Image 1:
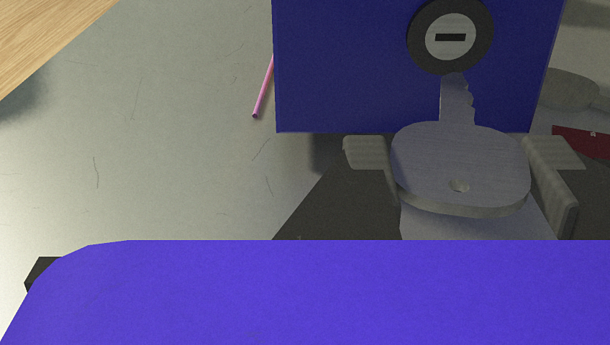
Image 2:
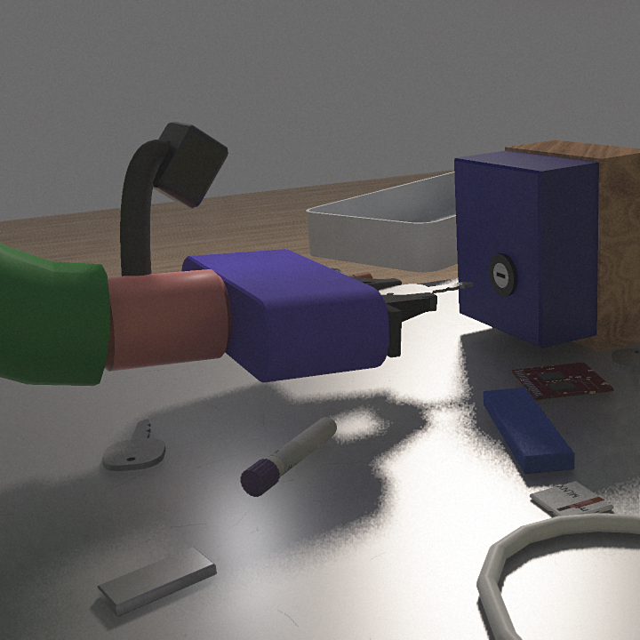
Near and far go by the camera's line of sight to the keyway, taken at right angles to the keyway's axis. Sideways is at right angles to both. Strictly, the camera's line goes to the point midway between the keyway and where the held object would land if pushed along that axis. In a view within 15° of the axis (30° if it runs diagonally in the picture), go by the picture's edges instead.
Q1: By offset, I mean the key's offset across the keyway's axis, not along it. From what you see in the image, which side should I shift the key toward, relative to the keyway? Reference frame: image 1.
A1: The right
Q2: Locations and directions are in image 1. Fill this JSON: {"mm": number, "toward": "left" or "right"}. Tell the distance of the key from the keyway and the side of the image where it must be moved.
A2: {"mm": 2, "toward": "right"}
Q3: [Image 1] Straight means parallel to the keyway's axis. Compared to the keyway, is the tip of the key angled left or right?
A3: Right.
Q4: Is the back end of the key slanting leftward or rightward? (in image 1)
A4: It slants leftward.
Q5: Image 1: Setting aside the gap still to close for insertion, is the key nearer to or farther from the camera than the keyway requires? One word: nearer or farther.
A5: farther
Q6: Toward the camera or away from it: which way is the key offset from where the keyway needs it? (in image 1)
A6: Away
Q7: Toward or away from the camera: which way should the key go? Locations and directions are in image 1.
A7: Toward the camera
